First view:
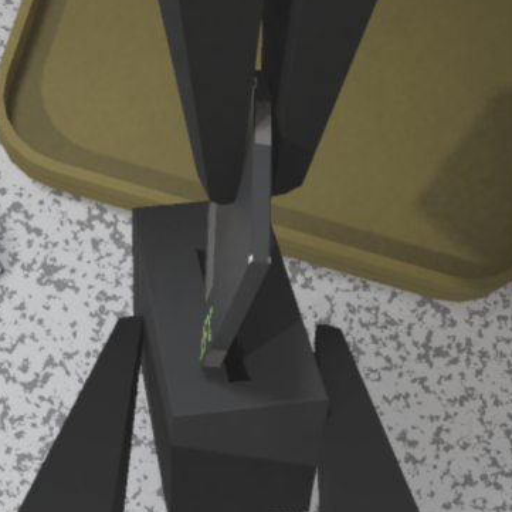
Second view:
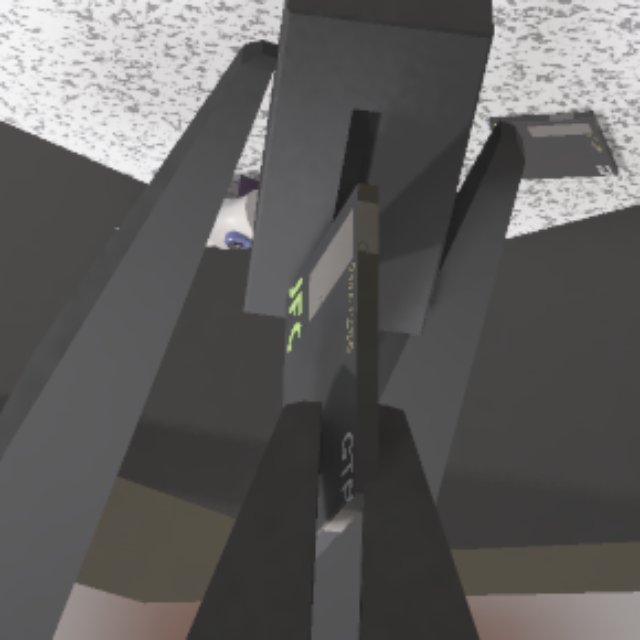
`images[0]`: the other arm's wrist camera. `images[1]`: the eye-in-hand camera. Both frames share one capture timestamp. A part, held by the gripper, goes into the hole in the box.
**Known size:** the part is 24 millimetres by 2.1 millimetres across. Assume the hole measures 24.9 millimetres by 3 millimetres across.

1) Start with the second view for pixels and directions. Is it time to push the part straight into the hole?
No. Swing the part's back end 2.0° to the left and 20.5° toward the viewer, pivoting on its leading end. Turn it 10.6° anticlockwise, as seen from its back end. Move the part 1.8 mm to the right. Then push it straight in.
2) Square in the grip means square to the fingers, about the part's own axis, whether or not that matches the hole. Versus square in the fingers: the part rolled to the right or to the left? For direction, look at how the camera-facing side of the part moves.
right
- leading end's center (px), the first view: [211, 286]
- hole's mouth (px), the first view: [222, 310]
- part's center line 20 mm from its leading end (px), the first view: [240, 214]
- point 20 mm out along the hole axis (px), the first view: [229, 199]
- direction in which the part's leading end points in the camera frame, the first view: [-0.11, 0.45, 0.89]
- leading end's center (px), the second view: [329, 243]
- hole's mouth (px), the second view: [349, 208]
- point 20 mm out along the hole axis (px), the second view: [342, 336]
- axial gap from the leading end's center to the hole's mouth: 5.5 mm
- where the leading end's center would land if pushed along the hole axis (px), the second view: [332, 210]
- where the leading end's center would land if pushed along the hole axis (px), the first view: [210, 315]
